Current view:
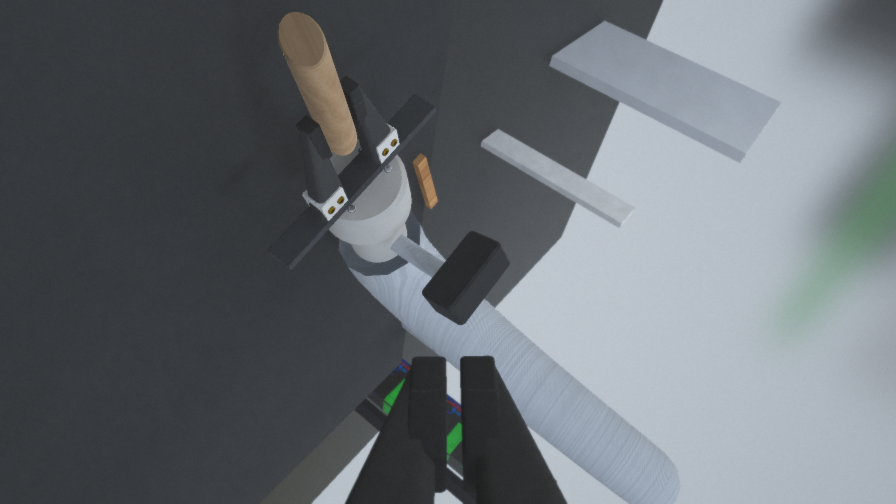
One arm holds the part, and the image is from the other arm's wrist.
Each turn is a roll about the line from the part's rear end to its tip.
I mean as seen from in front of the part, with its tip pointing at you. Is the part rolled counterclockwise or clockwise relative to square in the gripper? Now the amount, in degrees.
Clockwise, 27°
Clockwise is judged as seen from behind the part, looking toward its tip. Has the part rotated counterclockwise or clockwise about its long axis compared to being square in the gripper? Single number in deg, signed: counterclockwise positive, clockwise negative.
27
